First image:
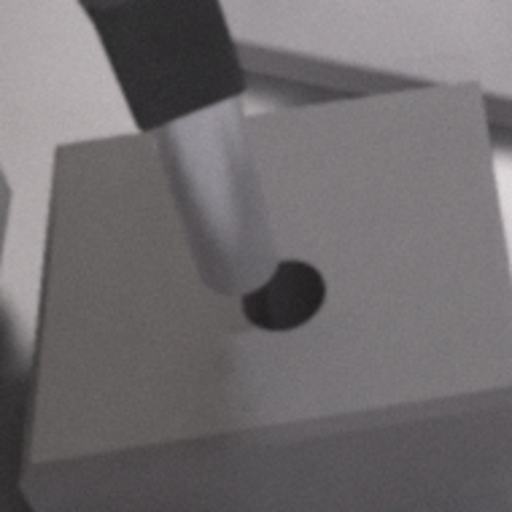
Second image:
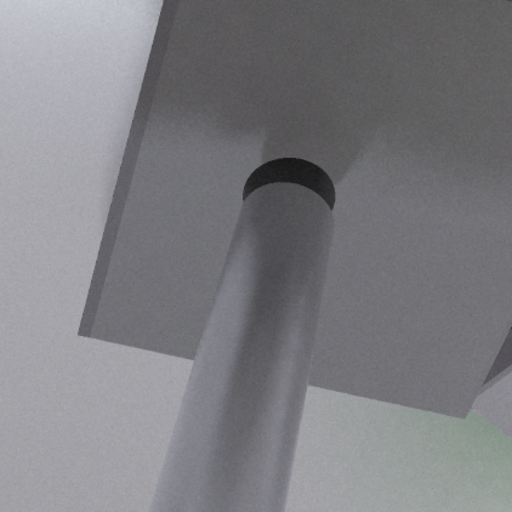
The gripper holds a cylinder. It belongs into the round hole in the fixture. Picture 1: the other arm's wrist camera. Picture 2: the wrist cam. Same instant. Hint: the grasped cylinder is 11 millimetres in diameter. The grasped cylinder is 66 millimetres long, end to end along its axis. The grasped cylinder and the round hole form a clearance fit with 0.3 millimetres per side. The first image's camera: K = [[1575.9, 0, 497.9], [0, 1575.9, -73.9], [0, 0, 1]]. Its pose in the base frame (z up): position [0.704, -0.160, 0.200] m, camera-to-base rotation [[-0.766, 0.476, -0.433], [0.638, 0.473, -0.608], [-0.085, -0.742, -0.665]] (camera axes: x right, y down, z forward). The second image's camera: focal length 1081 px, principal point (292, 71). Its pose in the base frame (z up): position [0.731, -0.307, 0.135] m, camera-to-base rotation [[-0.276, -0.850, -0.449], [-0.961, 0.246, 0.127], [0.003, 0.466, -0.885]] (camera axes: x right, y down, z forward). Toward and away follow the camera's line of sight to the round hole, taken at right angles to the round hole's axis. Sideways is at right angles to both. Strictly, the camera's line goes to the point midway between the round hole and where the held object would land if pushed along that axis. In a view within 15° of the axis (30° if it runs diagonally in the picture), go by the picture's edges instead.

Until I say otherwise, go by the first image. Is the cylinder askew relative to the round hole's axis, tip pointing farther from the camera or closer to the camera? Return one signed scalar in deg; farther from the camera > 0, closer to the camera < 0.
+8
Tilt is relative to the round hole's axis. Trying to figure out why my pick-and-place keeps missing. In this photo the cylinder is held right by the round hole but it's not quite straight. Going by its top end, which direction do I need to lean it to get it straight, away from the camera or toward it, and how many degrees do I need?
Away from the camera, 8°
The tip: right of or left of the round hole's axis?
Left
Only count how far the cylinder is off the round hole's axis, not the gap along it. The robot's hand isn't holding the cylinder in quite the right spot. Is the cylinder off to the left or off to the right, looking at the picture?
It's off to the left.
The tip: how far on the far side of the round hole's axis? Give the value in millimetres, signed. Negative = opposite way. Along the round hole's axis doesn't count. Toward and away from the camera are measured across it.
-0.5
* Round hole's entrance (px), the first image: (283, 295)
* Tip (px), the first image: (237, 257)
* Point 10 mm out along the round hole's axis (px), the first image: (270, 250)
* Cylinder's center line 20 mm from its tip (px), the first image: (213, 175)
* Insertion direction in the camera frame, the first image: [0.08, 0.74, 0.67]
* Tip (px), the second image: (286, 222)
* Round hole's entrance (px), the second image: (289, 196)
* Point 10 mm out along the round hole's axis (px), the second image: (289, 245)
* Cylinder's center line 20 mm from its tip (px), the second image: (258, 342)
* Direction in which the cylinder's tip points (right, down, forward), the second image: [0.14, -0.47, 0.87]
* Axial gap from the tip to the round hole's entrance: 11.4 mm
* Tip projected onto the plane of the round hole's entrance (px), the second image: (287, 167)
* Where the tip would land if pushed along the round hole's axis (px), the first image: (254, 308)
